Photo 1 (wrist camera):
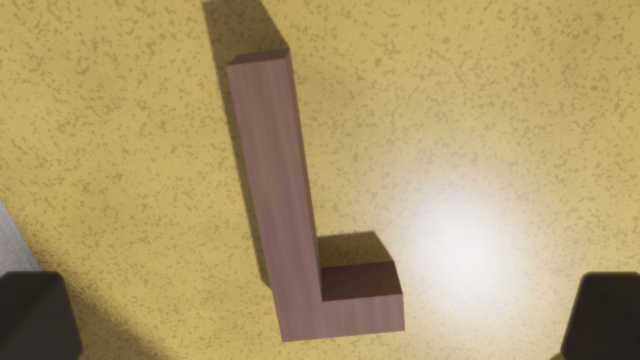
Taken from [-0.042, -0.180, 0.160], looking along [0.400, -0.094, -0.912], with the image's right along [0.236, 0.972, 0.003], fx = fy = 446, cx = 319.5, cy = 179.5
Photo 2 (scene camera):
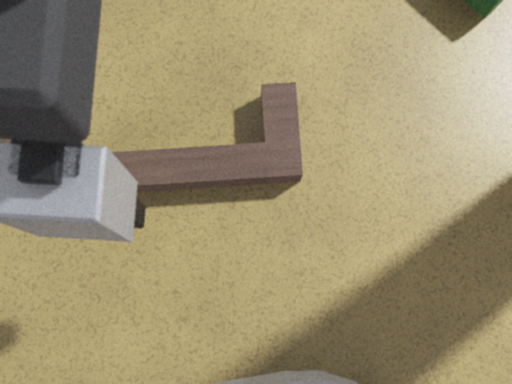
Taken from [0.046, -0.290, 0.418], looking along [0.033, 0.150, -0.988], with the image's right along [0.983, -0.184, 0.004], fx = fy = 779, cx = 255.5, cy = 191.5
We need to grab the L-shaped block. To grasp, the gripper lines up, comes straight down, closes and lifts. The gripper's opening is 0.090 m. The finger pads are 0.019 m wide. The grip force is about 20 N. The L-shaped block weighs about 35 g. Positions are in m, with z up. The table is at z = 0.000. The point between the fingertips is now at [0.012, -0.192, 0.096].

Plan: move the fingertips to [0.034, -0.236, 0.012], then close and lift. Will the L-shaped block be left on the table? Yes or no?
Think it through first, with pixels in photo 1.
Open fingertips: [105, 228] and [341, 229]
Their height above the table: 0.012 m
Way in: clear.
The fingers overlap it by 0.011 m from their tips.
Width at the pads: 0.017 m
Once gripped, the pads press on it head-on.
Weight: about 35 g
Center of mass: [303, 228], 0.005 m horizontally from the middle of where it's gripped
The pads can hold that.
Answer: No

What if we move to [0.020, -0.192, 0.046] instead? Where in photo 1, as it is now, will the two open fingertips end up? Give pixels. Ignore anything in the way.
[172, 218] and [482, 219]
